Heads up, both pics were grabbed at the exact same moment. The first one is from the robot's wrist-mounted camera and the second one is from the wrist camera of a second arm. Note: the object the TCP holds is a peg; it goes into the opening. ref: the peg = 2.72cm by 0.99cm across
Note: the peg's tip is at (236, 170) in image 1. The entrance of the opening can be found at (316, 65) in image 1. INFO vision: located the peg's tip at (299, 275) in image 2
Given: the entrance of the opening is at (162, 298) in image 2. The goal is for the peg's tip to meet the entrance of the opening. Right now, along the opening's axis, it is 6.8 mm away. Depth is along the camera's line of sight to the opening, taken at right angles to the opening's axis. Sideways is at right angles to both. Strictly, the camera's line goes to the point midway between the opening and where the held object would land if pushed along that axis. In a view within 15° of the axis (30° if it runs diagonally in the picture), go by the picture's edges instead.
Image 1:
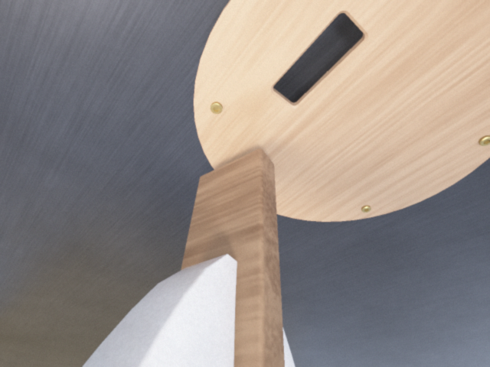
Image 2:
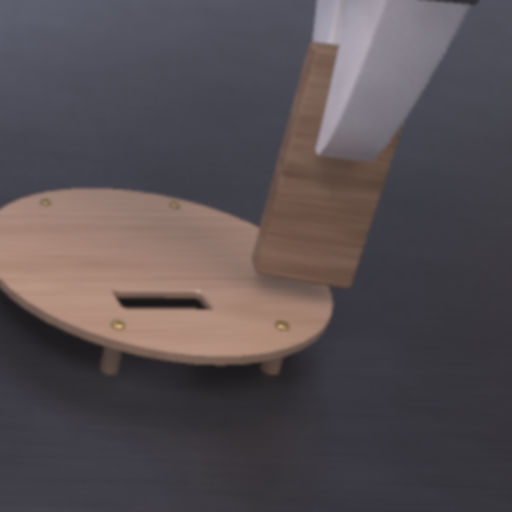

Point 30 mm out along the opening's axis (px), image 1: (335, 123)
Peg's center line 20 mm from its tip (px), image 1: (232, 213)
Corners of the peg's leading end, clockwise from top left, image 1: (202, 176), (260, 148), (271, 163), (215, 188)
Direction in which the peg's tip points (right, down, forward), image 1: [0.04, -0.72, 0.70]
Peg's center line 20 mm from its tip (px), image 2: (316, 215)
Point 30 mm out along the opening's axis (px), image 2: (182, 207)
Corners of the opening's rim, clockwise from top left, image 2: (111, 289), (199, 290), (214, 308), (123, 307)
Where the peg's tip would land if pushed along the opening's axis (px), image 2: (293, 294)
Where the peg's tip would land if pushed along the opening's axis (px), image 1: (237, 158)

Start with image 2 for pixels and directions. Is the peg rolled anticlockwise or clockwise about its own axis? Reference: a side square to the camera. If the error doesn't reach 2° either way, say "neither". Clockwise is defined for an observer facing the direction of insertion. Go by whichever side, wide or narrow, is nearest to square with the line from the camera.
Anticlockwise

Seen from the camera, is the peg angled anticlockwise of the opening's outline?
No

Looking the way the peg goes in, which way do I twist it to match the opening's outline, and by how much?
Counterclockwise, 19°

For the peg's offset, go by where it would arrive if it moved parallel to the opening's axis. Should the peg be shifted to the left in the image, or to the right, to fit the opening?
It should be shifted to the left.

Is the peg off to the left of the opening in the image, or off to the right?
It's off to the right.

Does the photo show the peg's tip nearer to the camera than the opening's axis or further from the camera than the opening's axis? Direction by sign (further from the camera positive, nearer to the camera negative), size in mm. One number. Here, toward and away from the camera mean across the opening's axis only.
25

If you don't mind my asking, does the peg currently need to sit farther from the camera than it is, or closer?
closer
